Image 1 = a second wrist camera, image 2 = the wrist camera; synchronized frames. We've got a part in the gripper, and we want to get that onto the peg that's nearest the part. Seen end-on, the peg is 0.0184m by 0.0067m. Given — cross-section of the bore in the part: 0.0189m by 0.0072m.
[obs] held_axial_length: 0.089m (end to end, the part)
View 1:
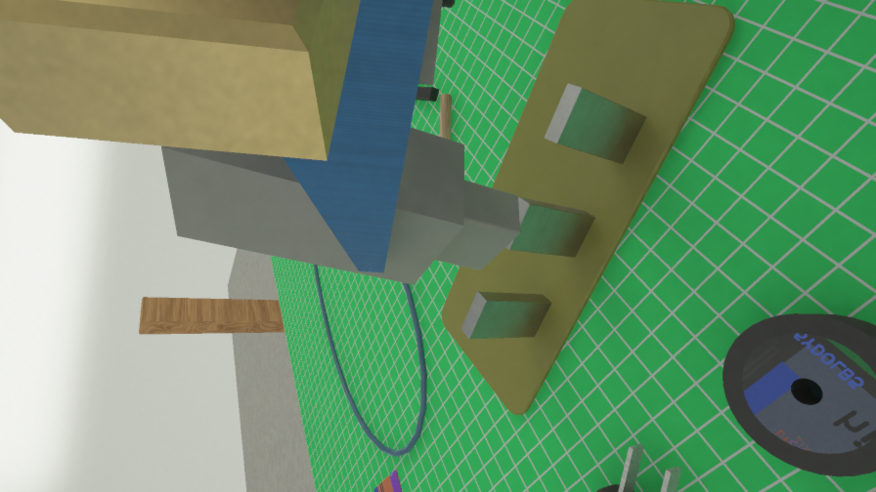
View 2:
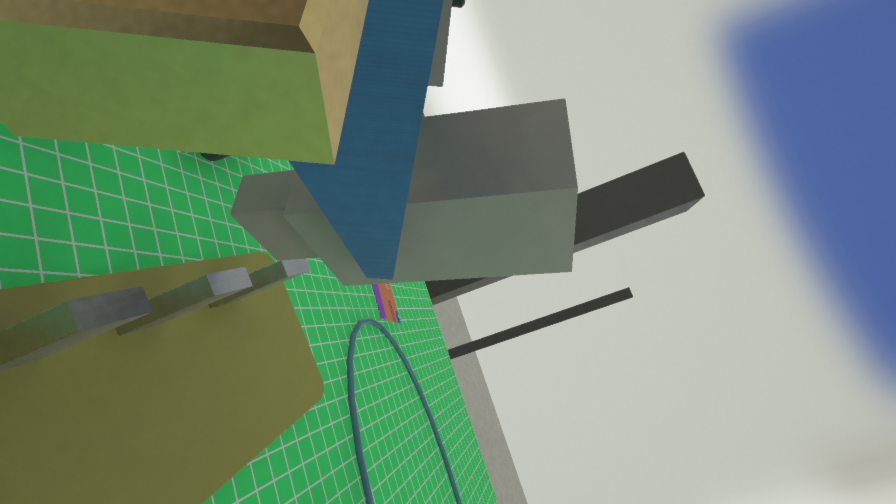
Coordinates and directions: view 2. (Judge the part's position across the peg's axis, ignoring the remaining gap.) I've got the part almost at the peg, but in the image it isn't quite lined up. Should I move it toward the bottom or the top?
bottom

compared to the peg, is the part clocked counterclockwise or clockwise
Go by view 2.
clockwise

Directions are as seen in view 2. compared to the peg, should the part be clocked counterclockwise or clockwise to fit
counterclockwise

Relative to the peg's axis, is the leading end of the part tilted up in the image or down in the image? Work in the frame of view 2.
Up

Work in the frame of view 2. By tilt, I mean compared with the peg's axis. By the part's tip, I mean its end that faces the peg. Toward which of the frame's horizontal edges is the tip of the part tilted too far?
Toward the top edge
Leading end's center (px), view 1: (498, 234)
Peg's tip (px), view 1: (513, 223)
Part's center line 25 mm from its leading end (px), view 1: (424, 215)
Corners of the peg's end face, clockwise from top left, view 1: (518, 196), (529, 204), (509, 250), (498, 241)
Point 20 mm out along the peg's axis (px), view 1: (470, 216)
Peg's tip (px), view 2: (230, 280)
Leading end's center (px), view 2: (260, 220)
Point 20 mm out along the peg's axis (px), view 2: (285, 257)
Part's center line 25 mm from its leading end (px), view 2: (339, 212)
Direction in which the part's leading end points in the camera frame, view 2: [-0.98, 0.07, 0.19]
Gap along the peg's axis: 17.1 mm
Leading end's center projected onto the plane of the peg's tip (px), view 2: (214, 241)
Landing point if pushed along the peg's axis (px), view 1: (536, 240)

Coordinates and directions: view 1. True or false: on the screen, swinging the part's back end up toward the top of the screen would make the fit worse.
True
